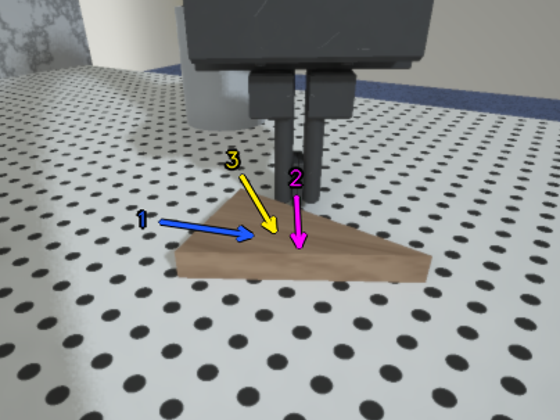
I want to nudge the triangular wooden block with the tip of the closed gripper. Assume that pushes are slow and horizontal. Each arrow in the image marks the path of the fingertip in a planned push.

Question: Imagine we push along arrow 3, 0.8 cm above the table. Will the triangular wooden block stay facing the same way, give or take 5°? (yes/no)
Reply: no
